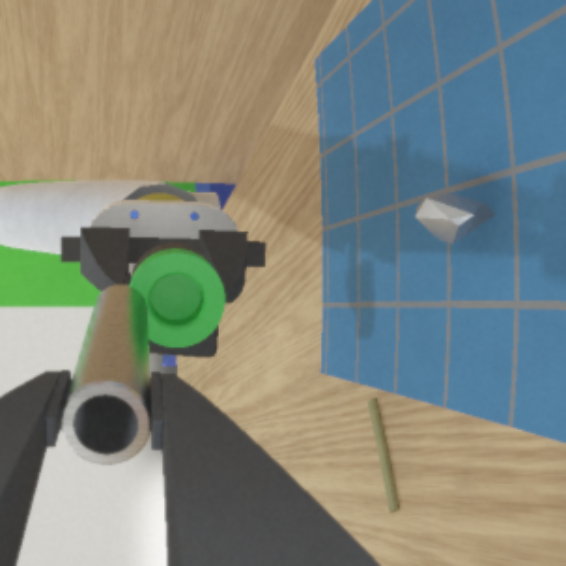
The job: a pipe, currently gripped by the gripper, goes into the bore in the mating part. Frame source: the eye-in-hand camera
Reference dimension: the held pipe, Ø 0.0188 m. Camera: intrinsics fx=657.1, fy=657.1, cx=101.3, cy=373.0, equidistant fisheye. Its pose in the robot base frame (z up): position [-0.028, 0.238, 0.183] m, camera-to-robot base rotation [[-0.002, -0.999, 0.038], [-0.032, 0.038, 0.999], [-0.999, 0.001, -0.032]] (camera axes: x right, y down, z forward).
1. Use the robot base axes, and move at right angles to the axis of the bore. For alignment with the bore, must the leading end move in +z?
no
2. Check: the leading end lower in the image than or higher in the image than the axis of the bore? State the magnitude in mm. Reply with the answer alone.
lower, 2 mm
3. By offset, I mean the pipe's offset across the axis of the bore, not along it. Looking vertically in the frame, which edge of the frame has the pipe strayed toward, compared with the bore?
The bottom edge
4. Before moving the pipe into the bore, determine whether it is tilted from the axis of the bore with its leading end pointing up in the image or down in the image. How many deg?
0.0 degrees
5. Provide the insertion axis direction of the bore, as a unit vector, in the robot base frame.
[0.36, 0.93, -0.09]
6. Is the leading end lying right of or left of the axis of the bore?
left
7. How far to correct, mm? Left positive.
-20 mm
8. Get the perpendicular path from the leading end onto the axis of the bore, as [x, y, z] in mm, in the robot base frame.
[1.5, -2.5, -20.0]
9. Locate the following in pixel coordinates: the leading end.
(120, 310)
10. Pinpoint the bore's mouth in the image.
(177, 301)
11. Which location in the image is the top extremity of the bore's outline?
(177, 274)
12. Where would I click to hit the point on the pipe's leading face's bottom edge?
(120, 336)
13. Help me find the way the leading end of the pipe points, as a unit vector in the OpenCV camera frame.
[0.06, -0.32, 0.94]
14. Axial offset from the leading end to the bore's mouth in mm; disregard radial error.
Hard to tell from nearly end-on: probably 0 to 13 mm. A side view would help.
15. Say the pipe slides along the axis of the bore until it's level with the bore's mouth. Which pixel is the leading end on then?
(121, 305)
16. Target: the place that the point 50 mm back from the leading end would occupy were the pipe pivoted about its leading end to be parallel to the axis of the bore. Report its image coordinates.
(115, 352)
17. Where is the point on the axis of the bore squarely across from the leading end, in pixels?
(178, 306)
